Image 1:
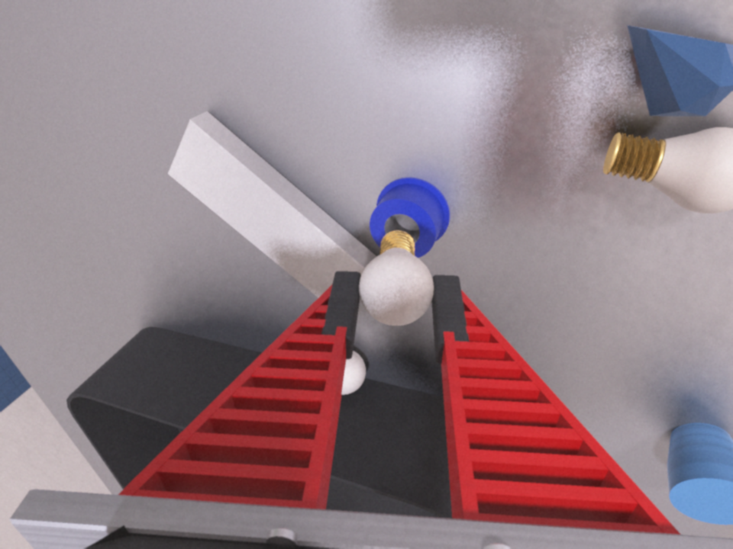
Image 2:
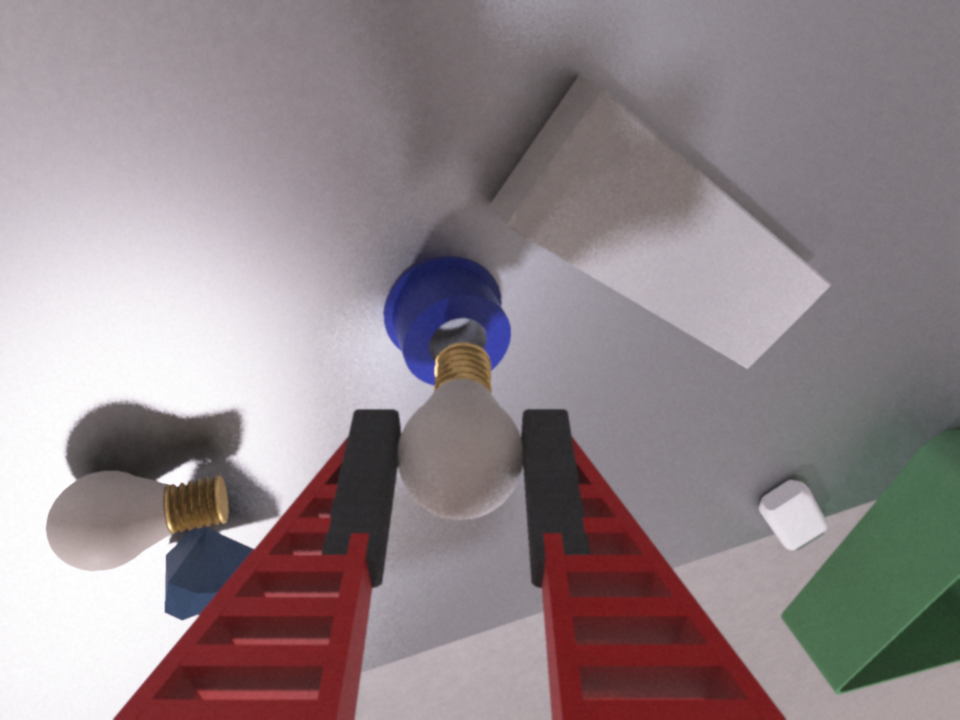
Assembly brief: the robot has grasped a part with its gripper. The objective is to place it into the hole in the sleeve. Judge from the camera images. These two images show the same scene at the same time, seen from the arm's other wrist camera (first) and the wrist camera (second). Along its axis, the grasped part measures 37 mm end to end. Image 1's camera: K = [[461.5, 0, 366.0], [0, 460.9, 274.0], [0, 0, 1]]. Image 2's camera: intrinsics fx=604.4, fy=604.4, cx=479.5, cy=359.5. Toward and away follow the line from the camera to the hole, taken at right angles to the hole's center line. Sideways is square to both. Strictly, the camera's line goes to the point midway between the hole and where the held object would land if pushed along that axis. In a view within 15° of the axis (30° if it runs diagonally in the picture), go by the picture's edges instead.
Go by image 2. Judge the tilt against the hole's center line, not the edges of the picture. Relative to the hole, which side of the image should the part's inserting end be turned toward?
Left

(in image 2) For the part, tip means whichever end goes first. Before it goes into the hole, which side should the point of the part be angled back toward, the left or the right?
It should be angled back toward the left.

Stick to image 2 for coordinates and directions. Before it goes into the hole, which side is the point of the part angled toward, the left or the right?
It's angled toward the right.

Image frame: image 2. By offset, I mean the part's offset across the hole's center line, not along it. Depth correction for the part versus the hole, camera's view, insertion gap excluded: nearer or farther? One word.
farther

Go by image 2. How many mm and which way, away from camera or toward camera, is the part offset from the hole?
1.1 mm toward the camera.
